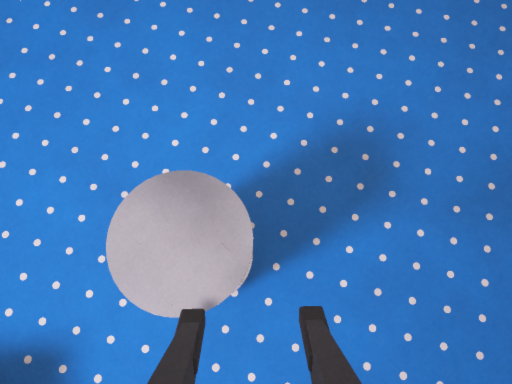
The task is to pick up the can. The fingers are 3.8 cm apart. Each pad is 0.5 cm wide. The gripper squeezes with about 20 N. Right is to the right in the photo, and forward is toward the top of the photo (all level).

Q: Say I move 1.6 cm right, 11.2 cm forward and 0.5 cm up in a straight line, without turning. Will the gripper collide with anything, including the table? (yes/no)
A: no
